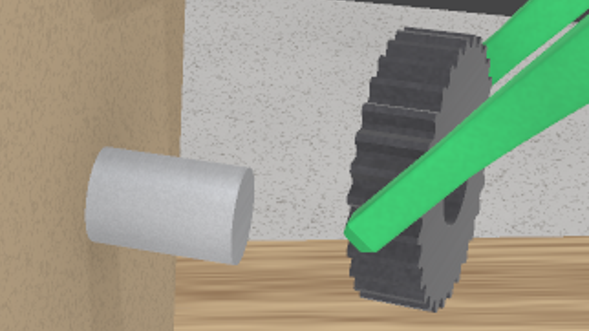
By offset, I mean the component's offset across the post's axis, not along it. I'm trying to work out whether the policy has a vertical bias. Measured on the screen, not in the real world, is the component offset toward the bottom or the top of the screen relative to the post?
Top
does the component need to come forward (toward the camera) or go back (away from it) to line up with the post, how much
forward, 9.4 mm
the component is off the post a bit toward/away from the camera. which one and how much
away, 9.4 mm
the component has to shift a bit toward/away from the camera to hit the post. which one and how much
toward, 9.4 mm
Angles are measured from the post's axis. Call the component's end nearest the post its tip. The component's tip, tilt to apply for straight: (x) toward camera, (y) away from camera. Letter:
x
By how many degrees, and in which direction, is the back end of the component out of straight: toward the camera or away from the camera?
7.8°, toward the camera
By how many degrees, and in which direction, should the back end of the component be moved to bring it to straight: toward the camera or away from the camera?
7.8°, away from the camera
